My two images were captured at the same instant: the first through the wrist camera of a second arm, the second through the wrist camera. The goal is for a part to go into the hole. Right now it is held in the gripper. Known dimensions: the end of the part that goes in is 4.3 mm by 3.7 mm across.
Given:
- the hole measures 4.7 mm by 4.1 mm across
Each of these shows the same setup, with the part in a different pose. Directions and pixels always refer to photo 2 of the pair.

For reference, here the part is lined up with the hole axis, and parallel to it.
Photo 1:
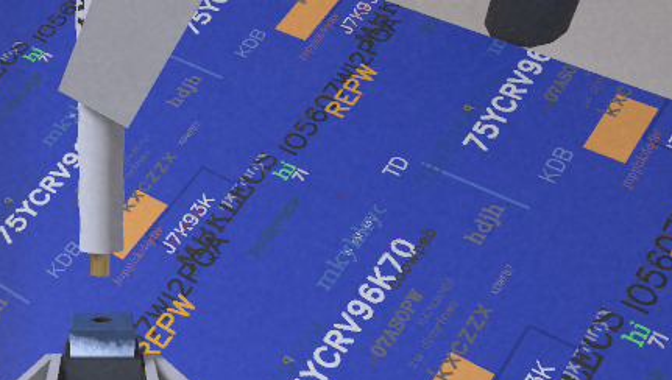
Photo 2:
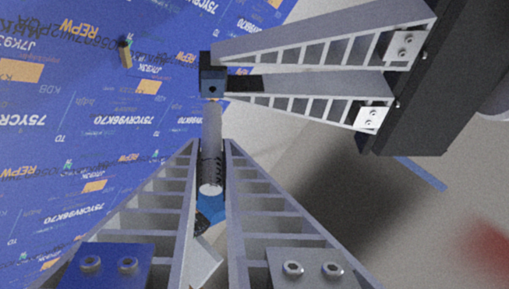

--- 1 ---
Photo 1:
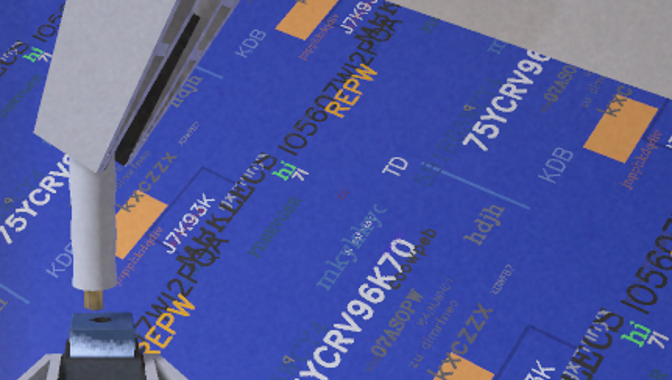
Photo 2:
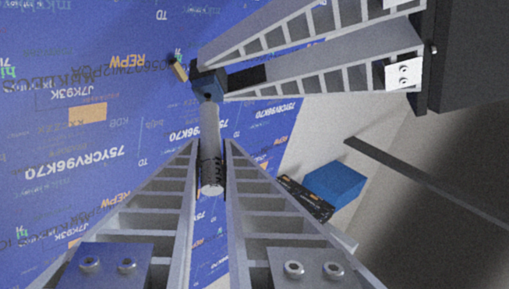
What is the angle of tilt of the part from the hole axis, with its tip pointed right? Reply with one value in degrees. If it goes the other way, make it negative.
-3.8

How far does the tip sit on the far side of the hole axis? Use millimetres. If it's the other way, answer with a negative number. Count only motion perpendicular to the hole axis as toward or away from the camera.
1.3

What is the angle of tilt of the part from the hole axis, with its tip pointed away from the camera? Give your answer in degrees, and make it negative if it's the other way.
0.9
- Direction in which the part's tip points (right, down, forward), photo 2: [-0.01, -0.77, 0.64]

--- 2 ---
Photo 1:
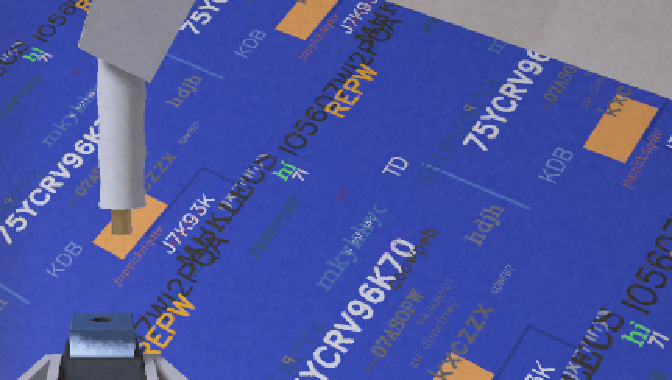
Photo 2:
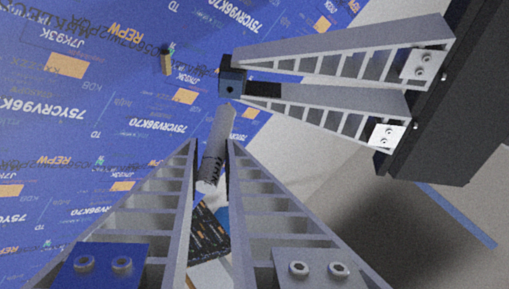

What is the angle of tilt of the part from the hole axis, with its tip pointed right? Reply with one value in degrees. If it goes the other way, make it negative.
1.6

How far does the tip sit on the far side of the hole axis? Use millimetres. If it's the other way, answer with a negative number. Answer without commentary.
-4.7

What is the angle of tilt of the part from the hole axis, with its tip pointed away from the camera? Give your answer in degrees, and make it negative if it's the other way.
-1.1
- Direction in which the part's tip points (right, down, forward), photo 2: [0.23, -0.71, 0.66]
